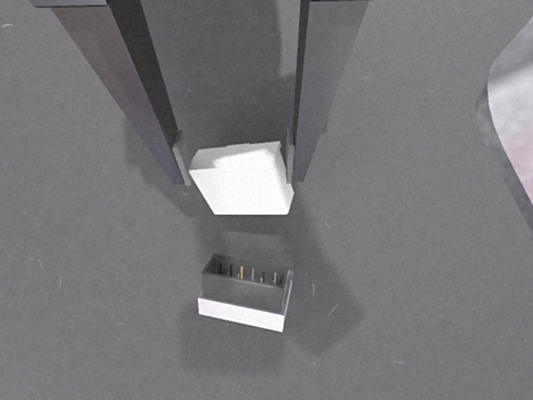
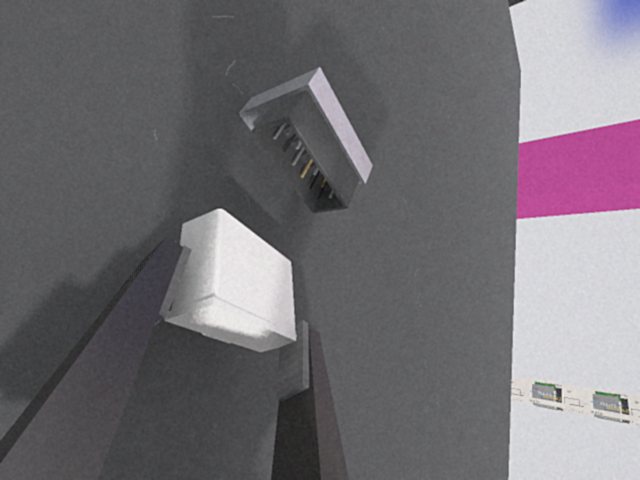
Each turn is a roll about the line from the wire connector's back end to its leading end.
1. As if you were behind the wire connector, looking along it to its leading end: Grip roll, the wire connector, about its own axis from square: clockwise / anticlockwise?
clockwise
